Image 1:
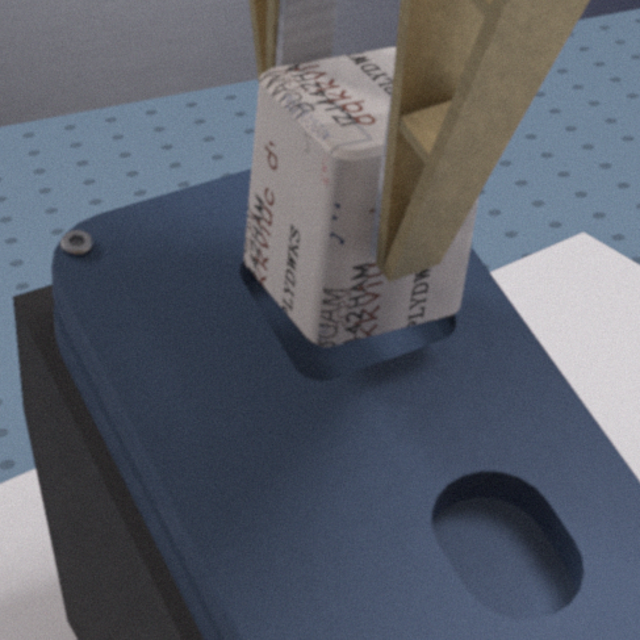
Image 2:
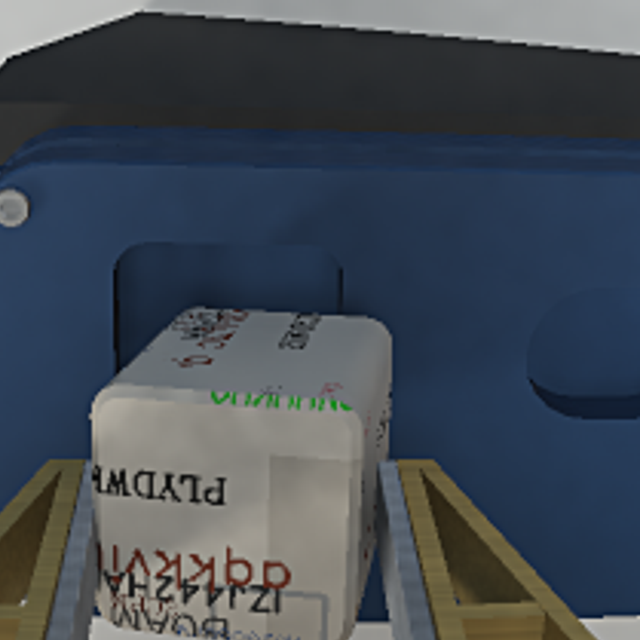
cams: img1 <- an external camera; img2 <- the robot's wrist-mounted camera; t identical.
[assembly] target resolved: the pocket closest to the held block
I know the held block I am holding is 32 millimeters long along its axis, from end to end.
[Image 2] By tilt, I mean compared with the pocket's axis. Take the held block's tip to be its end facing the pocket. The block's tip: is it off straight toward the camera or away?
Away, by 8°.
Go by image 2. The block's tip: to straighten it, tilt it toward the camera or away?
Toward, by 8°.
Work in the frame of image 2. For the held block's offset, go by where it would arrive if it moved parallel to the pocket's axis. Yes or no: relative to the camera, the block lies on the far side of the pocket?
Yes
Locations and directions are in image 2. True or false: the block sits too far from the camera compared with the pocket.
True
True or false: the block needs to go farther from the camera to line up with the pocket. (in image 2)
False
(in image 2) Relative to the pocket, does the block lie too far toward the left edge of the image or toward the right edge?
It lies too far toward the right edge.
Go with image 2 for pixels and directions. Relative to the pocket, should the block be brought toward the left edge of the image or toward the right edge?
It should be brought toward the left edge.
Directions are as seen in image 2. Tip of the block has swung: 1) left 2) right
2
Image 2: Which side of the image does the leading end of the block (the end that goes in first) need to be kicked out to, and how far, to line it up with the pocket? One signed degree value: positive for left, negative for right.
11°
